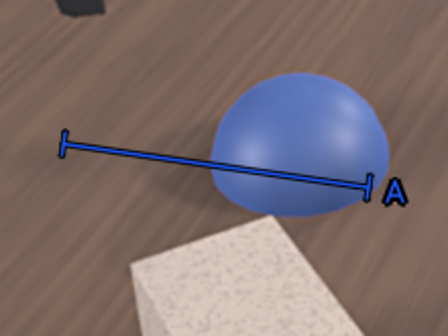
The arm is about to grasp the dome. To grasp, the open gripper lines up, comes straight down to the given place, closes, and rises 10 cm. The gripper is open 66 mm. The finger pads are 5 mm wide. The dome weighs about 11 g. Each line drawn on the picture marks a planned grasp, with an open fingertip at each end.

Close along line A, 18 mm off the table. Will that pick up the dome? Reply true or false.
false
